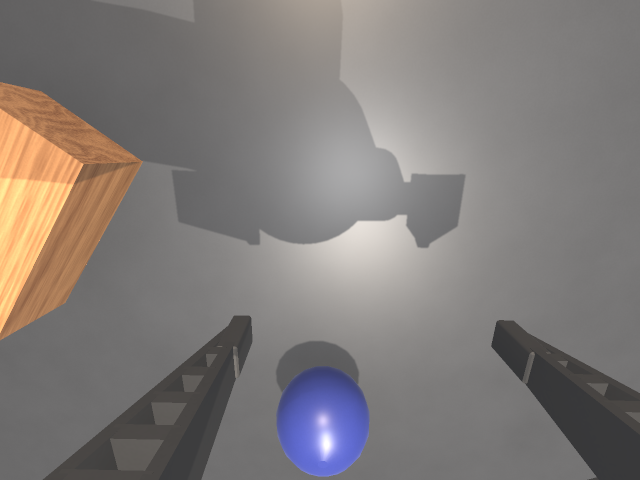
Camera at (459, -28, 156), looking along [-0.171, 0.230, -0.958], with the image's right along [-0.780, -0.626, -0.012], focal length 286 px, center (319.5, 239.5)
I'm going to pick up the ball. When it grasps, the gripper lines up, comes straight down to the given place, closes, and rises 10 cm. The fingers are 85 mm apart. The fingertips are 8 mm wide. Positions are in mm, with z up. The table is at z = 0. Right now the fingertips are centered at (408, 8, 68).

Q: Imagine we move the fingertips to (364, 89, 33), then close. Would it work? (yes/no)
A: yes

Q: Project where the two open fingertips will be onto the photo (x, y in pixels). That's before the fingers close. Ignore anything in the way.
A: (249, 431) and (399, 434)

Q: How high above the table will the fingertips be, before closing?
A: 33 mm

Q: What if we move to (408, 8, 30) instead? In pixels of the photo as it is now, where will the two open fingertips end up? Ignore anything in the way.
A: (270, 283) and (448, 286)

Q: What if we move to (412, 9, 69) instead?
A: (239, 327) and (484, 331)

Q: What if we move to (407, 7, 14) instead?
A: (277, 271) and (437, 273)

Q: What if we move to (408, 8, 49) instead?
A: (263, 302) and (467, 306)

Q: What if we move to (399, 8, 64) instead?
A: (272, 338) and (501, 342)

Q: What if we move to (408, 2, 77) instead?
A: (255, 333) and (521, 338)

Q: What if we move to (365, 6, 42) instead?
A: (341, 344) and (524, 348)
